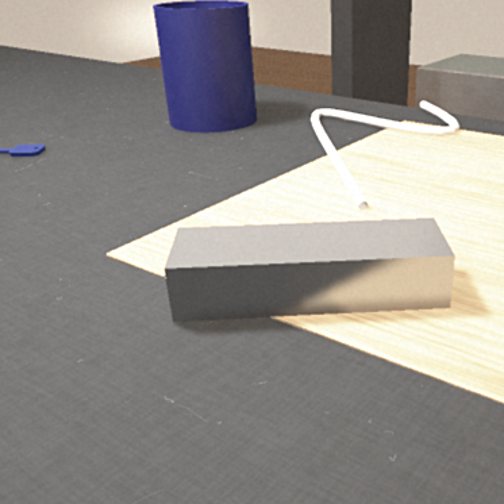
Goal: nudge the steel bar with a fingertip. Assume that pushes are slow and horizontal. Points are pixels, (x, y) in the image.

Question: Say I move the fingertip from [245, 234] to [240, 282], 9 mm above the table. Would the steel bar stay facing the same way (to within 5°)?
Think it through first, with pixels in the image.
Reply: In the image, it goes mostly down.
The center of mass is at [310, 266]. Projected to the push's height, it's at [311, 275].
The push's line passes left of the center of mass.
Pushing down, left of the center of mass, turns it counterclockwise.
Answer: No
